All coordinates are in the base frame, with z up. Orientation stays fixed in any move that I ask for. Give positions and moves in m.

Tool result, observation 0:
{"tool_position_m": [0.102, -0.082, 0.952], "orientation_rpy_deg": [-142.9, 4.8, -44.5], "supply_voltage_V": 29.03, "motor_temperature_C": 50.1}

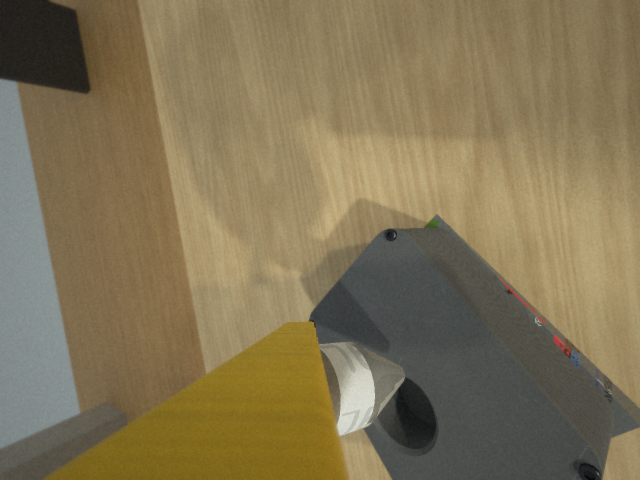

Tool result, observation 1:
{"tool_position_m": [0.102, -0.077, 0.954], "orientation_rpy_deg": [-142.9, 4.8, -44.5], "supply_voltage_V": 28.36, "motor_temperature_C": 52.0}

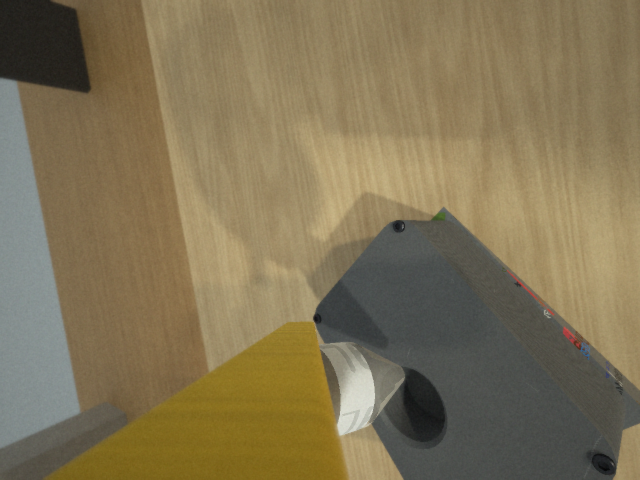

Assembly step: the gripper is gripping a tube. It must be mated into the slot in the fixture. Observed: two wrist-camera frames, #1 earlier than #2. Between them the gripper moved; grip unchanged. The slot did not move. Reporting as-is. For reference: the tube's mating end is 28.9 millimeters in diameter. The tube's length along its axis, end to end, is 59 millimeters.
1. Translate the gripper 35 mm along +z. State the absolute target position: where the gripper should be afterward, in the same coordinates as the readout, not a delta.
[0.102, -0.077, 0.989]
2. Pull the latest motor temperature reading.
52.0 C
